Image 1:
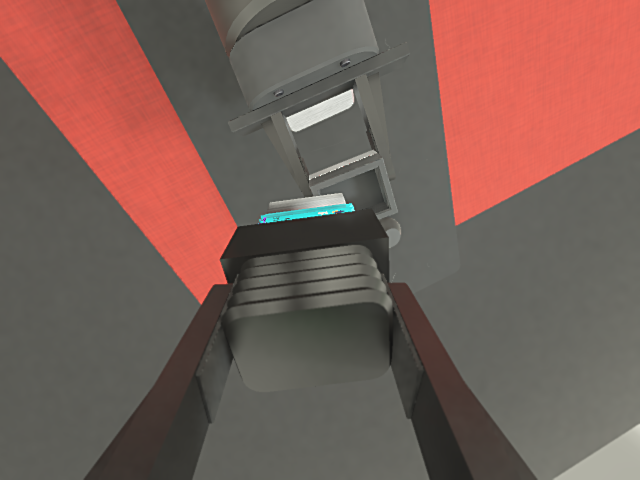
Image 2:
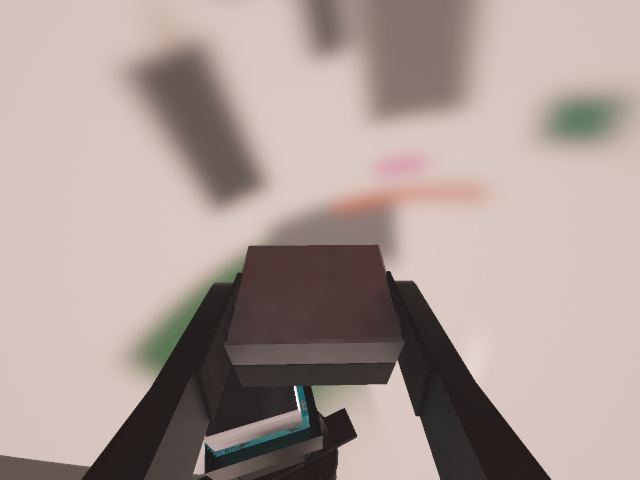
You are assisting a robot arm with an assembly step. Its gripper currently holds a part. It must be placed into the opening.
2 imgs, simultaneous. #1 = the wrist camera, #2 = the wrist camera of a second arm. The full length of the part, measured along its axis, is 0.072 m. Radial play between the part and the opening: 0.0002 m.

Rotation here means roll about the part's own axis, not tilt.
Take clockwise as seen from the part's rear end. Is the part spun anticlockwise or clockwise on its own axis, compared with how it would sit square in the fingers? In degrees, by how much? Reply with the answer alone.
Anticlockwise, 8.0°
